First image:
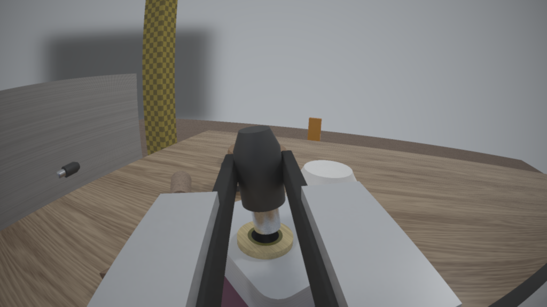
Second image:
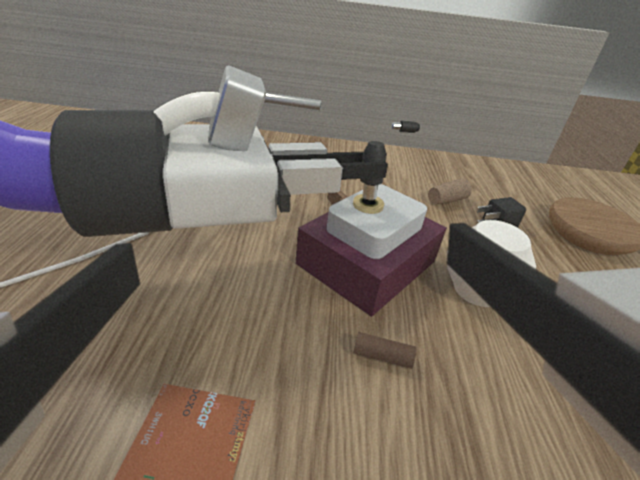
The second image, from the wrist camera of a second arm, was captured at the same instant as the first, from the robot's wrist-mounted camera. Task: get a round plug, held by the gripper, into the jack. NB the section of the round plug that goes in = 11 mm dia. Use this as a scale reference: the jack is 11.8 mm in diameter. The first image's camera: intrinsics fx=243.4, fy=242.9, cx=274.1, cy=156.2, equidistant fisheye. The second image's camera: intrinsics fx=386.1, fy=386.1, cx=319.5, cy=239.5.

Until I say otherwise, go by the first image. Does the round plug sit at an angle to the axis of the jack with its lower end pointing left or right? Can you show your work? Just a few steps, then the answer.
Lower end at x=267, y=229
30 mm back along its center line: x=258, y=162
If it were straight, that would be at x=270, y=161
The difference has a component of 11.7 px left
At about 2.77 px/mm, that's 11.7 / 2.77 = 4.2 mm
Its rear end leans asin(4.2 / 30) = 8° that way, so its lower end points right
Answer: Right
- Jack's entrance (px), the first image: x=265, y=234
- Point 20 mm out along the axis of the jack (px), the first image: x=266, y=193
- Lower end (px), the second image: x=369, y=198
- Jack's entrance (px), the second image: x=368, y=201
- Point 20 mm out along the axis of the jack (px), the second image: x=373, y=178
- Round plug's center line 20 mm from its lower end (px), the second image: x=372, y=173
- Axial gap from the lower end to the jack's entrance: 3.4 mm
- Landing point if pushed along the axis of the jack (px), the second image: x=368, y=202
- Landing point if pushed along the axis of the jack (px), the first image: x=267, y=235
